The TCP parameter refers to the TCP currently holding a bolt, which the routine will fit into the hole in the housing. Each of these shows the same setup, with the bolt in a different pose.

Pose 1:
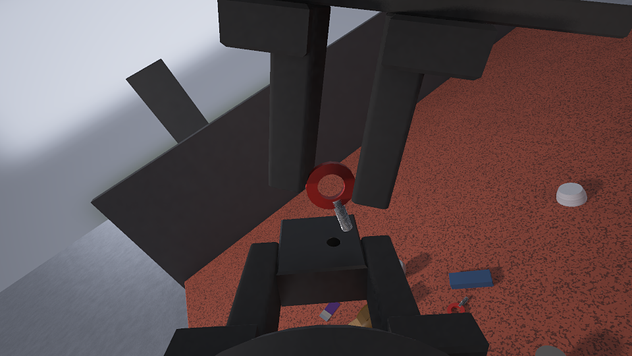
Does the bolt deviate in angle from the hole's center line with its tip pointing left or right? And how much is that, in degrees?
Right, 17°
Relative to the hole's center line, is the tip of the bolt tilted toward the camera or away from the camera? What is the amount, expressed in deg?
Toward, 3°
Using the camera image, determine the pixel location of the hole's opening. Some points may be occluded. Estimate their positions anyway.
[333, 241]
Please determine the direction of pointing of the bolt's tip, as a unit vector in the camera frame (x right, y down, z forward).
[0.35, 0.84, 0.40]

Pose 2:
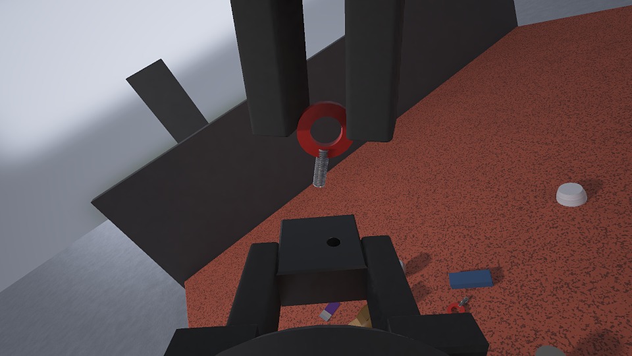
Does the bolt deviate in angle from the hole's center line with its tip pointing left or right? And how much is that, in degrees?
Left, 10°
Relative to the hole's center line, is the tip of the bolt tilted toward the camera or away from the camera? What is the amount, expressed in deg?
Away, 2°
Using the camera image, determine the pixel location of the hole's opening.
[333, 241]
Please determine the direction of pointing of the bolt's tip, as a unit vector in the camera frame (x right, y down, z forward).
[-0.10, 0.85, 0.52]

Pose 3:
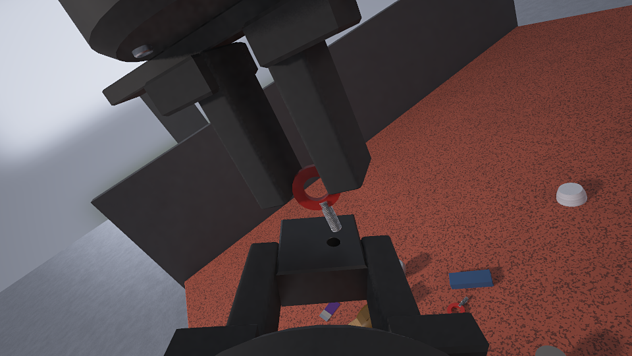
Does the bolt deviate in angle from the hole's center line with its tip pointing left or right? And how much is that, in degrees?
Right, 21°
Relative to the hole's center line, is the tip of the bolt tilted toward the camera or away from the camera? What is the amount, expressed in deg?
Toward, 5°
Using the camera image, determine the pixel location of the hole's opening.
[333, 241]
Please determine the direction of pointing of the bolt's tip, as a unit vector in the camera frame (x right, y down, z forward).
[0.41, 0.84, 0.37]

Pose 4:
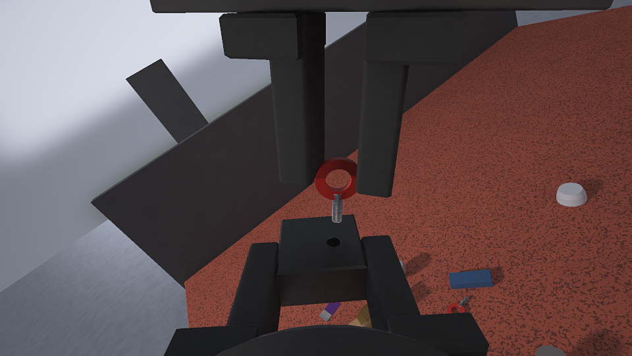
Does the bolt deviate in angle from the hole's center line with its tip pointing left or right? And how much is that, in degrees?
Left, 3°
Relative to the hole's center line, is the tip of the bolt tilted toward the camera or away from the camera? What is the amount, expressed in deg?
Away, 1°
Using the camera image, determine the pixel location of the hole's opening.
[333, 241]
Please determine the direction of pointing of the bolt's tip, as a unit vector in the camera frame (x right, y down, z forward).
[0.01, 0.86, 0.51]

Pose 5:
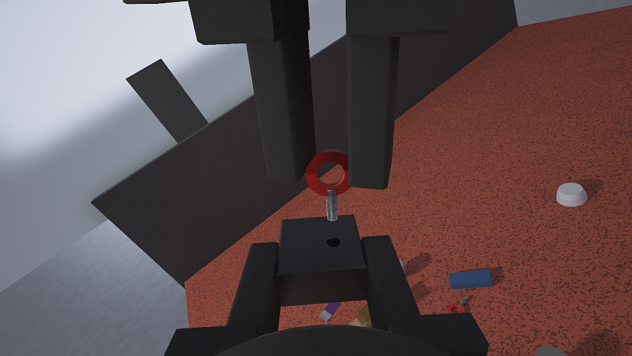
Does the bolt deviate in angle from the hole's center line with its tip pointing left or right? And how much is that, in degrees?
0°
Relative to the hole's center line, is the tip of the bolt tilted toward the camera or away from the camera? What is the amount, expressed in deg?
0°
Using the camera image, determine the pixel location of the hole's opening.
[333, 241]
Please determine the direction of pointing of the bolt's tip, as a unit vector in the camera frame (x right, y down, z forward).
[0.06, 0.87, 0.49]

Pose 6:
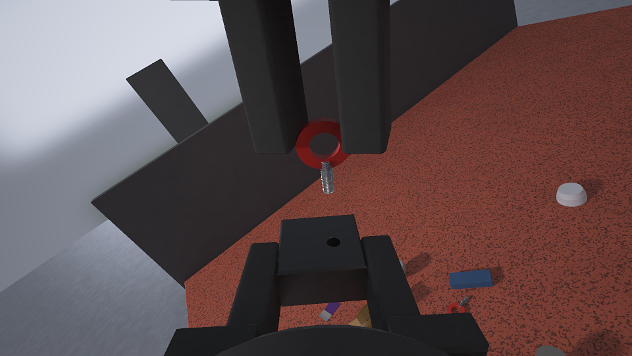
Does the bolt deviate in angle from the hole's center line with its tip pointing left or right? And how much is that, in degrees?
Right, 2°
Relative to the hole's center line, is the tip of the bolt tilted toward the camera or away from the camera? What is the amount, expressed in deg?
Away, 10°
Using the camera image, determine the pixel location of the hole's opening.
[333, 241]
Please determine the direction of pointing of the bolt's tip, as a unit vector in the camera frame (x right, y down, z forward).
[0.11, 0.77, 0.62]

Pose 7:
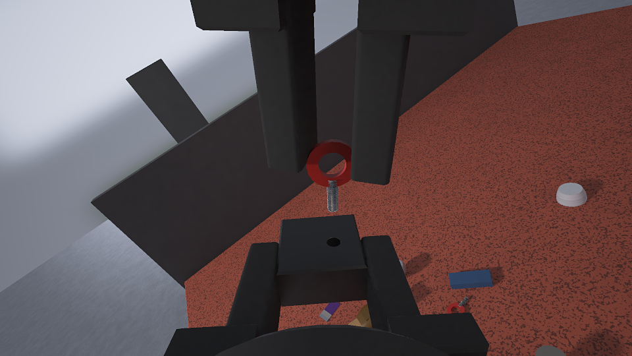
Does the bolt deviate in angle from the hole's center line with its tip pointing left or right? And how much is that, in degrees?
Left, 1°
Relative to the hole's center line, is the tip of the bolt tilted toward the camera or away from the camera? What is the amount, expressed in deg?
Away, 2°
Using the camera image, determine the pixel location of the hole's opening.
[333, 241]
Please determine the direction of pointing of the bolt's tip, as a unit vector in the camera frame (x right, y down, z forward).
[0.05, 0.86, 0.51]
